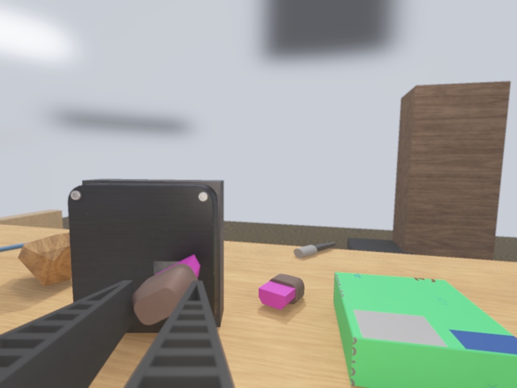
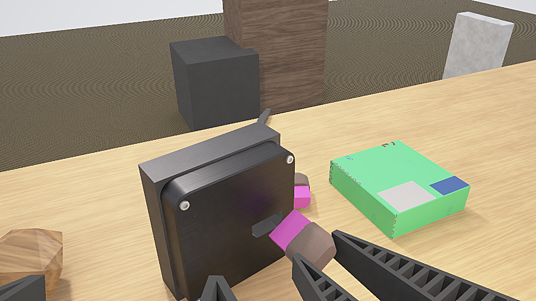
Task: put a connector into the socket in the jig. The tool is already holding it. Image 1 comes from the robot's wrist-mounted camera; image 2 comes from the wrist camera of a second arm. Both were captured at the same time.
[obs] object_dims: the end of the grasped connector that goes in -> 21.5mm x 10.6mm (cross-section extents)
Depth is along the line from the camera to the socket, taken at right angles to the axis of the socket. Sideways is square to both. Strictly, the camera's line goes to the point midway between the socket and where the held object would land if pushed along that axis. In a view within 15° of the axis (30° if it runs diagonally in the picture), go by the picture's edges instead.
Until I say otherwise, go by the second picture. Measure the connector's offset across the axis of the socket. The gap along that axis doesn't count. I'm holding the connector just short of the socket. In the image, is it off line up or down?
up

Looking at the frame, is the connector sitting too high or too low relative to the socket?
Too high

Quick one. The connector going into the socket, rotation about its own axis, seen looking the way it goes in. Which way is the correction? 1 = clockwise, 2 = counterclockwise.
1
